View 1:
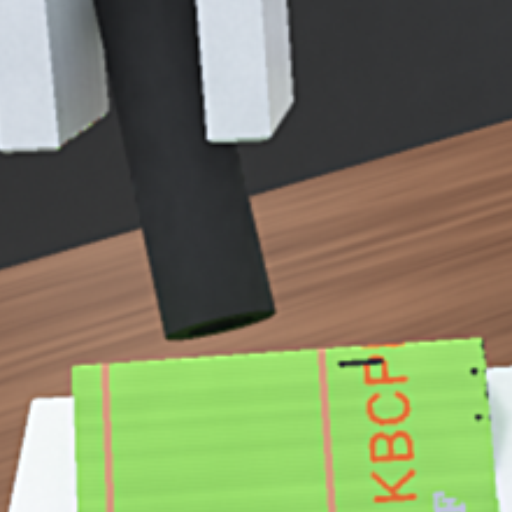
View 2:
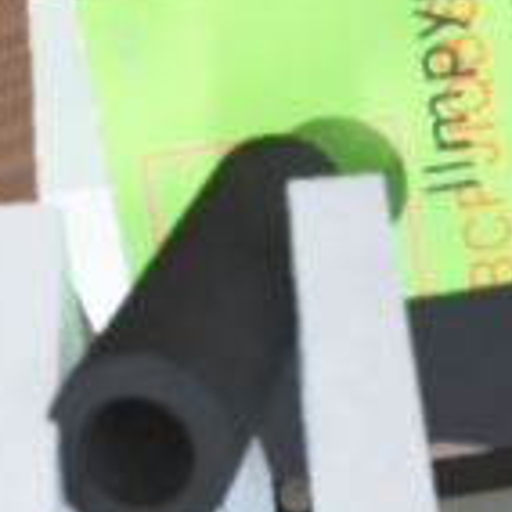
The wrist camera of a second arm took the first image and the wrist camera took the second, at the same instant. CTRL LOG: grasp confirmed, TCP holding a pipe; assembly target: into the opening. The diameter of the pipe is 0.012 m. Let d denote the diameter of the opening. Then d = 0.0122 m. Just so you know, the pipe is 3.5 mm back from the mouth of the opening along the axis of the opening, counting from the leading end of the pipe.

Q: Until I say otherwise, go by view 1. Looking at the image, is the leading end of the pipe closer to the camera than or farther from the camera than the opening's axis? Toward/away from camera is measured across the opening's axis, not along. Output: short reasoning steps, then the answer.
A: View 1: tip at (220, 325), opening at (265, 356)
View 2: tip at (278, 205), opening at (333, 187)
Let g be the gap along the axis, d the offset away from view 1's camera, and s the offset to the right in view 1
s ≈ -4.5 mm
In view 1 it looks 3.5 mm out along the axis: 1.0 g - 0.03 d = 3.5
In view 2 it looks 1.1 mm out along the axis: 0.35 g - 0.93 d - 0.14 s = 1.1
Solving: g = 3.5 mm, d = 0.8 mm
So: Farther

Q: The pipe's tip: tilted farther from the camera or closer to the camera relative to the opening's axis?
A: Closer
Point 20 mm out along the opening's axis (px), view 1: (254, 167)
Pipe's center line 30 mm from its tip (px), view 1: (161, 61)
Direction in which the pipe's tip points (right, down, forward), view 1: [0.24, 0.94, -0.25]
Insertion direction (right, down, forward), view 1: [0.07, 0.98, -0.18]
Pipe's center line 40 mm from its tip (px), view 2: (164, 404)
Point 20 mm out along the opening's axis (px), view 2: (340, 282)
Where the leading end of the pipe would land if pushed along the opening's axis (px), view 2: (278, 189)
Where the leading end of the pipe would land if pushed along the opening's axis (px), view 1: (222, 360)
